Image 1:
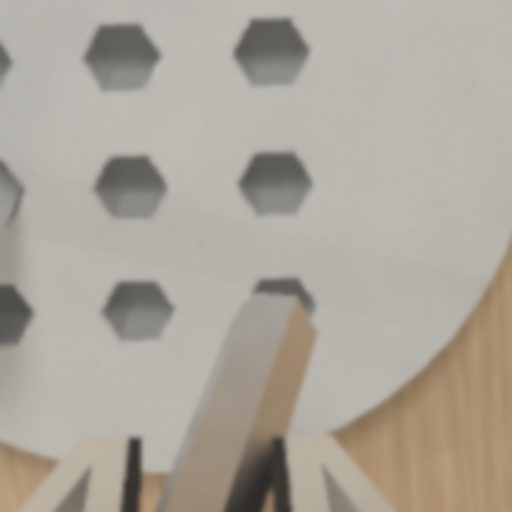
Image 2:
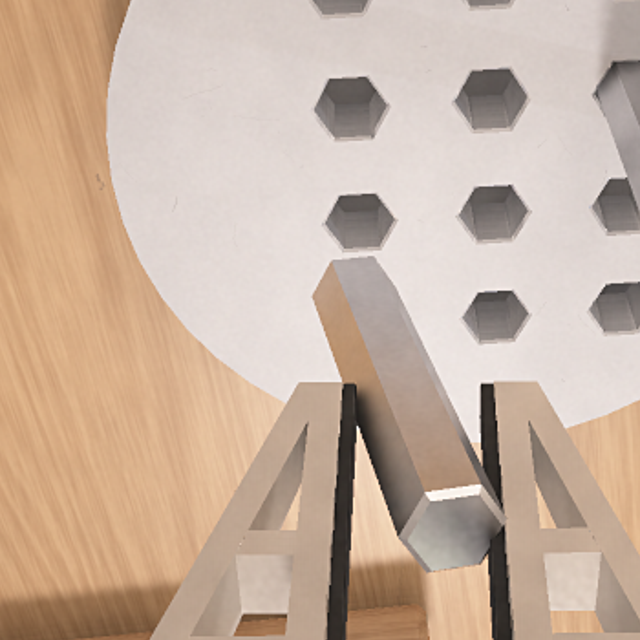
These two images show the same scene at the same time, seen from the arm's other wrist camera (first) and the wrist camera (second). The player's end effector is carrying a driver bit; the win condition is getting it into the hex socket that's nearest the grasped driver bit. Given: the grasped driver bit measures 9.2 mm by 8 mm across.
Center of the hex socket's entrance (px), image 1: [276, 185]
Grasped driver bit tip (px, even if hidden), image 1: [275, 325]
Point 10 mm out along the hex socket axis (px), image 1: [275, 211]
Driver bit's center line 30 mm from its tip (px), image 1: [213, 498]
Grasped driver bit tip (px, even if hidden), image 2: [353, 289]
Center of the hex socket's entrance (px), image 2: [350, 109]
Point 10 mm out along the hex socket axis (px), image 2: [351, 142]
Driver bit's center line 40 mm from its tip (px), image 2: [437, 491]
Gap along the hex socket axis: 45.0 mm
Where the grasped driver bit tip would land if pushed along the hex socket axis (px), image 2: [349, 110]
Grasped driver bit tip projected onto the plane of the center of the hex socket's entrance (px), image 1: [276, 183]
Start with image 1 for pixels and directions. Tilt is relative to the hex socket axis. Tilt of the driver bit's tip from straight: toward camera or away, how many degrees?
Toward, 6°
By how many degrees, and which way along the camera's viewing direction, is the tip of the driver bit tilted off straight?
6° toward the camera
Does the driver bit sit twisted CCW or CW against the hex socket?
It sits twisted 3° CW.
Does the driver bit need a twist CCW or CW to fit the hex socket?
It needs a 3° twist CCW.
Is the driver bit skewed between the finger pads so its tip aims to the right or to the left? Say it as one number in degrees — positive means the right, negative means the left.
12
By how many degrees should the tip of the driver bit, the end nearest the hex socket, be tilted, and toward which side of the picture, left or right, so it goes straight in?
10° to the left
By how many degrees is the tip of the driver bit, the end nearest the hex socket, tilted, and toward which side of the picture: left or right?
10° to the right
